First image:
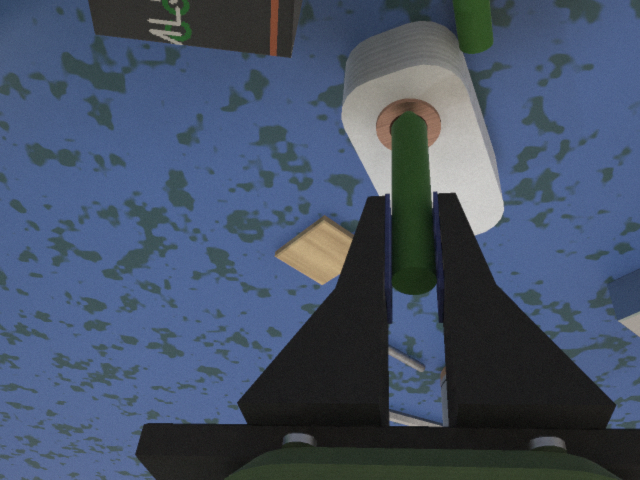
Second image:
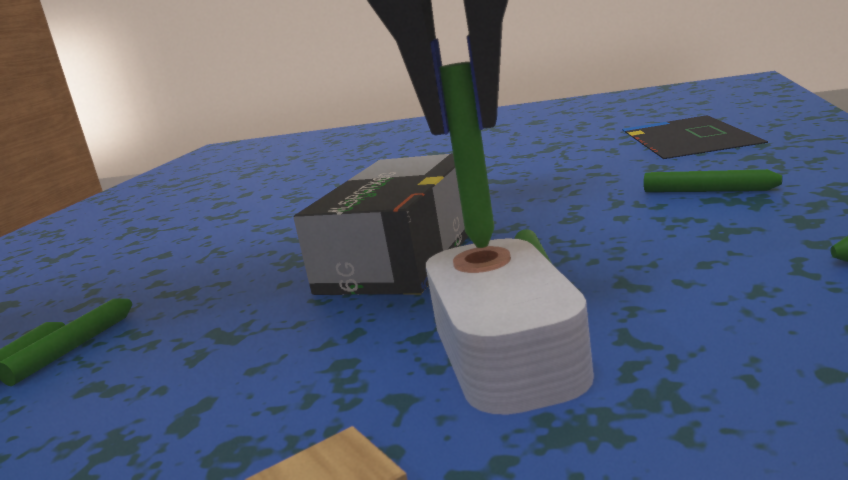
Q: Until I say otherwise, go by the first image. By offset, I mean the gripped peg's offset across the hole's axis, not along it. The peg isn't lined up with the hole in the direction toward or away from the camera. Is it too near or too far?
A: Too near

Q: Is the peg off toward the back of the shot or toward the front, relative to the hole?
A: Toward the front
